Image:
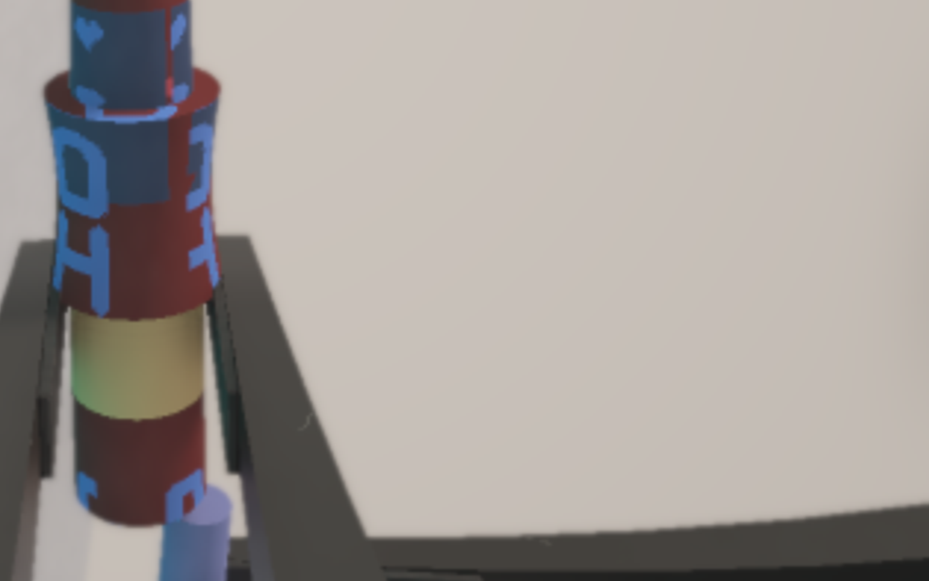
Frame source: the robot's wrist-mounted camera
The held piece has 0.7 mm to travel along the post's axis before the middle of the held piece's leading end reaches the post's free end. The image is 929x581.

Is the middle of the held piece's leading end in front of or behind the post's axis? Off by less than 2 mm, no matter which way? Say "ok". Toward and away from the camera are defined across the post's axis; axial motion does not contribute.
ok
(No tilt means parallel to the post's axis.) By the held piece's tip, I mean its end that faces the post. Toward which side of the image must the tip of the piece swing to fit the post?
Left
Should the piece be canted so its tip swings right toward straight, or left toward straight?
Left
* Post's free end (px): [198, 502]
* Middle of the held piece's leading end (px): [140, 487]
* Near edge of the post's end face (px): [197, 524]
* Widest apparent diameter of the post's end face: 68 px
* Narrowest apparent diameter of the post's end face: 43 px
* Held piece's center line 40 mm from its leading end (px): [132, 107]
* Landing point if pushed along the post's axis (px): [140, 493]
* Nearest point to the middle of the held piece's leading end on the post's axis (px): [199, 496]
